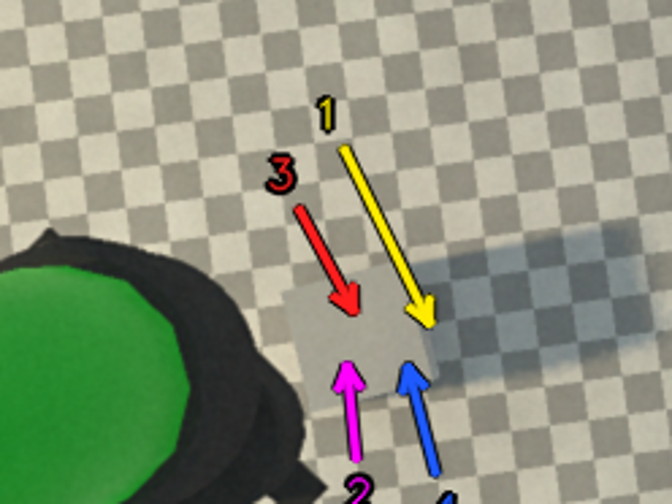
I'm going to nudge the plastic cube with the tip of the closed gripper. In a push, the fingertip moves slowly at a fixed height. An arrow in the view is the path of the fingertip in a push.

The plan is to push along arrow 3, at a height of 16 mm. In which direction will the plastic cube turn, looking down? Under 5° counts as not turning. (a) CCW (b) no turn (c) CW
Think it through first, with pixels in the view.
The push goes from [299, 209] to [353, 310].
In the view, it goes mostly down.
The center of mass is at [362, 335].
The push's line passes through the center of mass.
Pushing down, through the center of mass, slides it with almost no turn.
Answer: b
